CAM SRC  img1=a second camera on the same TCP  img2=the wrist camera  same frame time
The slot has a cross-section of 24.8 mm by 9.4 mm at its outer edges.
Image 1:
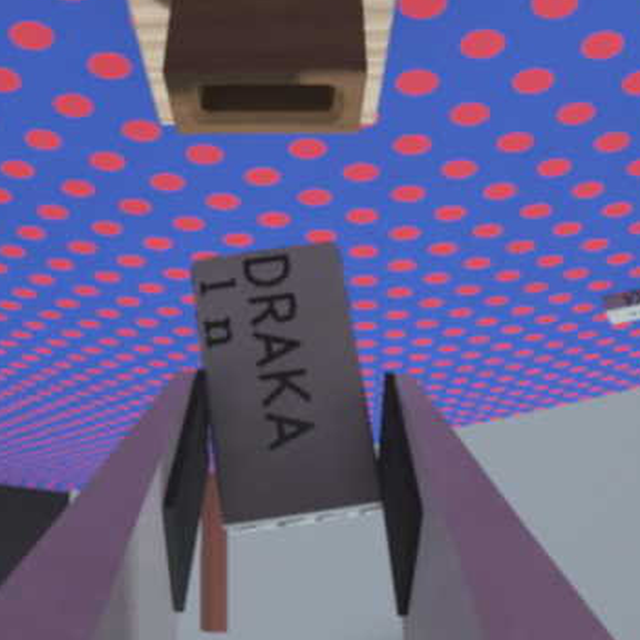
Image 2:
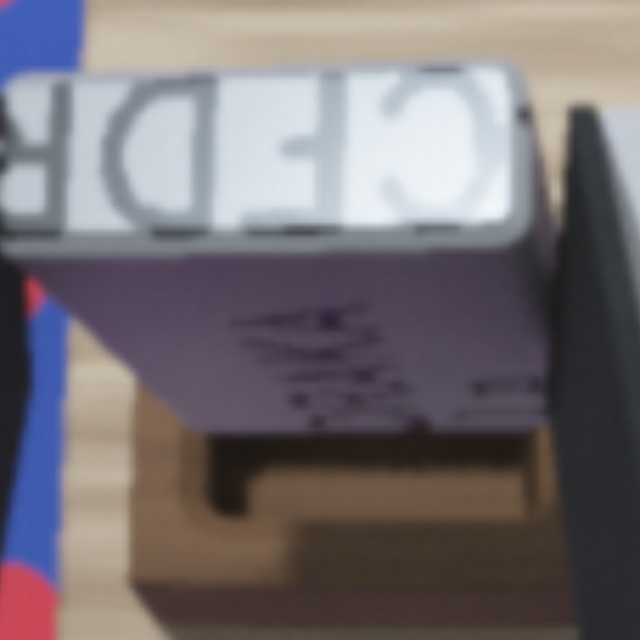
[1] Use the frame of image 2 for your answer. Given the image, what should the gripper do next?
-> Swing the held piece's back end 8° right, pivoting on its tip. Then guide it straight in.
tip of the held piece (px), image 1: (264, 258)
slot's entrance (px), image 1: (266, 105)
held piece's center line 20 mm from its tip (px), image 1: (281, 375)
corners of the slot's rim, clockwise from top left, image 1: (195, 91), (335, 90), (333, 119), (200, 120)
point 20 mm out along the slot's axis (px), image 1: (263, 202)
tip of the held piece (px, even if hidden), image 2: (377, 365)
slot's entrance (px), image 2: (372, 453)
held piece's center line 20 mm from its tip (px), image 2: (329, 283)
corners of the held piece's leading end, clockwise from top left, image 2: (200, 314), (559, 306), (560, 415), (196, 421)
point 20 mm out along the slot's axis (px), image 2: (378, 400)
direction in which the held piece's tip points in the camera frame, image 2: [0.15, 0.42, 0.89]
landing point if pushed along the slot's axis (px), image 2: (368, 452)
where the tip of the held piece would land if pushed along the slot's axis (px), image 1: (267, 105)
